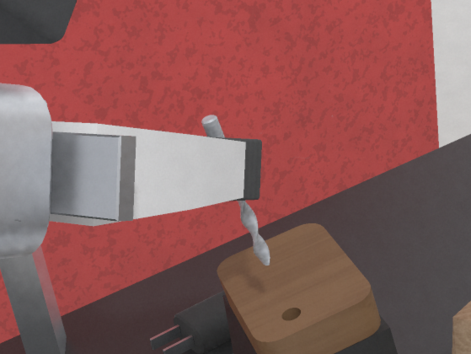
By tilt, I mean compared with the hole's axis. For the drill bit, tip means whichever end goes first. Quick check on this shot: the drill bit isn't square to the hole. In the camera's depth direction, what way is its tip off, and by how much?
Toward the camera, 2°
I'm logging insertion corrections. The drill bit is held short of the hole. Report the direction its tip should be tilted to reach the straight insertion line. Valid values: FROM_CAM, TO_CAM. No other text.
FROM_CAM
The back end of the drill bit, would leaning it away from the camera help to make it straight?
No
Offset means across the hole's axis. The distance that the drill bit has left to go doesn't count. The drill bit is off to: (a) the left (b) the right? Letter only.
a
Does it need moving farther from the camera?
No.
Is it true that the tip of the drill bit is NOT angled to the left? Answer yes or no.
yes
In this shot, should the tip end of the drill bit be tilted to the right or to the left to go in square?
It should be tilted to the left.
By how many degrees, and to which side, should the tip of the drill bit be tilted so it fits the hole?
2° to the left
